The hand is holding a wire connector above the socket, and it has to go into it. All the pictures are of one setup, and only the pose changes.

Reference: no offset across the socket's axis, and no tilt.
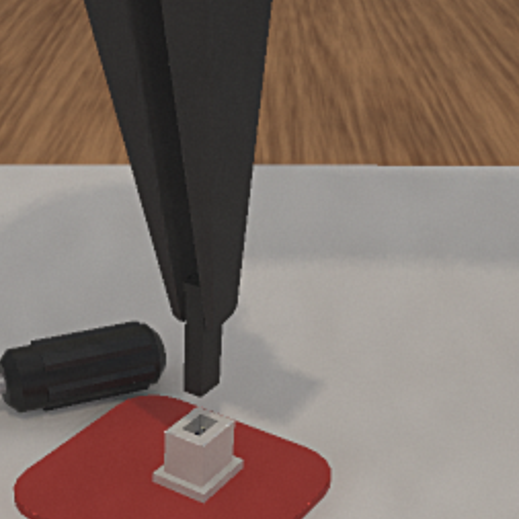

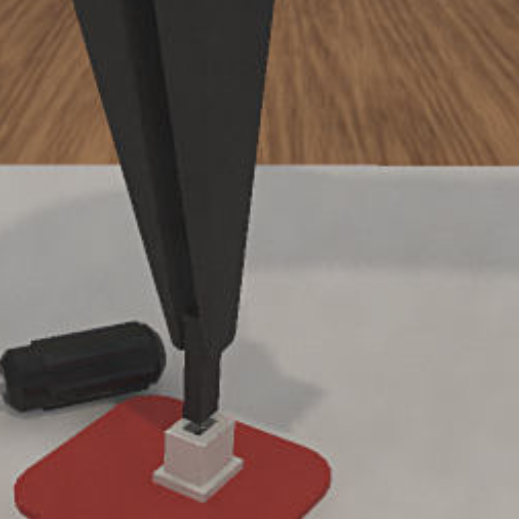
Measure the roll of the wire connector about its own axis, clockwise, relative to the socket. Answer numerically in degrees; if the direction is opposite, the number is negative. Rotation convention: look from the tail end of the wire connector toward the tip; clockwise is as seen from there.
0

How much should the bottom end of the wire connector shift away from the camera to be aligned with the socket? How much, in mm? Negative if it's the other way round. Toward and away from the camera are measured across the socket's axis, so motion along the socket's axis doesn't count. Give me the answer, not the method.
0.0

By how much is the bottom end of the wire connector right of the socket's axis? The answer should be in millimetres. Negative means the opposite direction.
0.0

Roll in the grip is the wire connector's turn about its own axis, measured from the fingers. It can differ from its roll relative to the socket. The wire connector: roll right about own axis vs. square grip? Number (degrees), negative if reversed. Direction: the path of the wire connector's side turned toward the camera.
0

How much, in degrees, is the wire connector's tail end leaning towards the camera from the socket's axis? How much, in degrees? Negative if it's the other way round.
0
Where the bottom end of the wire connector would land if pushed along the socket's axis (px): (200, 424)

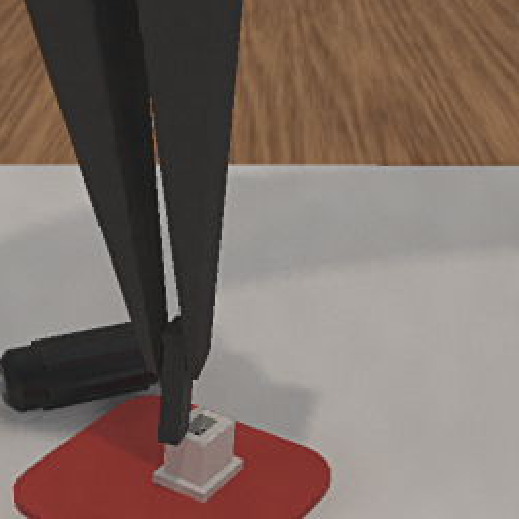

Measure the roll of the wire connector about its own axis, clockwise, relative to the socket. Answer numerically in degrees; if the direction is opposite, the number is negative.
-16

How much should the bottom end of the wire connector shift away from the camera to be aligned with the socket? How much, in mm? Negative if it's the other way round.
11.5

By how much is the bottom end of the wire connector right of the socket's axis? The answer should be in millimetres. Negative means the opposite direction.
-6.3

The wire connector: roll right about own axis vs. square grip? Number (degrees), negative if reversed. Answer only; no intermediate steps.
0

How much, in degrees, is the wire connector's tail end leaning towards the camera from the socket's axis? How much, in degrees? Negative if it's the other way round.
-1
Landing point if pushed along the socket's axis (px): (172, 451)

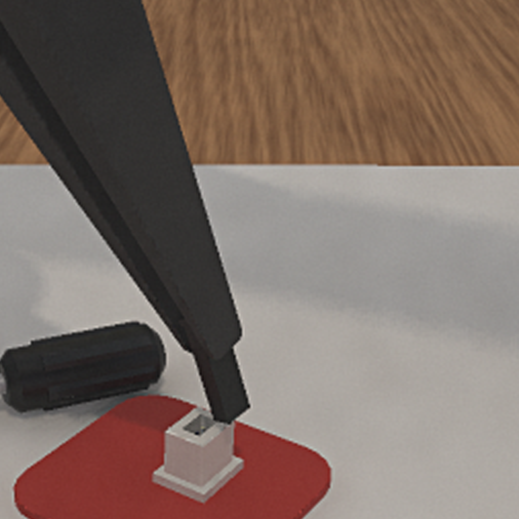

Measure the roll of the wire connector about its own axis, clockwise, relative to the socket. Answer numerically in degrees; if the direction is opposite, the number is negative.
10

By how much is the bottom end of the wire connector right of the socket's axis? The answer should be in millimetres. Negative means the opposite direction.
7.7

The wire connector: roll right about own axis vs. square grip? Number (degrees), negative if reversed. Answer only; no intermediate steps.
4

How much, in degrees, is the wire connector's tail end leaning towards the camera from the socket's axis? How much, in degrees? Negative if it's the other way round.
-3
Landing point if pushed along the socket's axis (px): (231, 425)

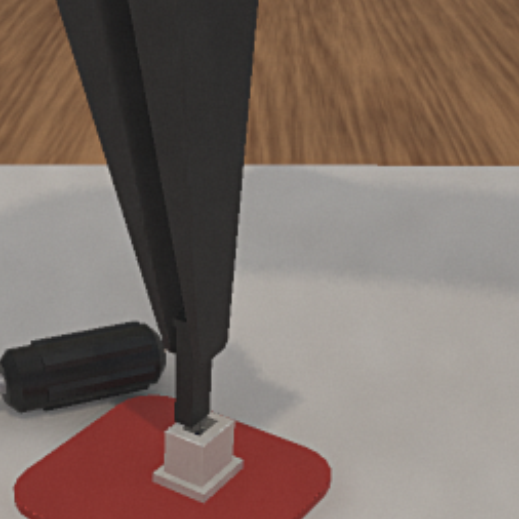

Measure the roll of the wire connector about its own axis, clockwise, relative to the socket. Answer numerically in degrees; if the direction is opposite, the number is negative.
0

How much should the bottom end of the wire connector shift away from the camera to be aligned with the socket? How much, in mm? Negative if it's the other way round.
-1.7

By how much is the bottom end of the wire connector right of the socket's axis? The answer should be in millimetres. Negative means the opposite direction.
-2.0

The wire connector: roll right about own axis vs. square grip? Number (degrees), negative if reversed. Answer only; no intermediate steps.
6

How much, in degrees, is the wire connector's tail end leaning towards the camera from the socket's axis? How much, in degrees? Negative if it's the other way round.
0
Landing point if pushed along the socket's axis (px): (192, 420)

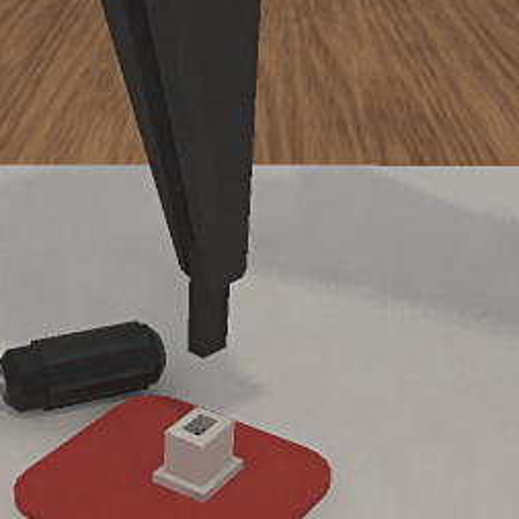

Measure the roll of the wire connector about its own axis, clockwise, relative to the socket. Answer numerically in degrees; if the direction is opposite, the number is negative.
10

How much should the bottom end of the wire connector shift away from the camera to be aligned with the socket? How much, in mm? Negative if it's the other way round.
-1.3

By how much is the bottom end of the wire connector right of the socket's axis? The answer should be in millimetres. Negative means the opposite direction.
0.9

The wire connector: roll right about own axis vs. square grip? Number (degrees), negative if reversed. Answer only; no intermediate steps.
10

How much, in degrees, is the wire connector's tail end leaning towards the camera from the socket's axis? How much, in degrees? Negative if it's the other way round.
0
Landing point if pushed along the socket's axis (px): (204, 422)
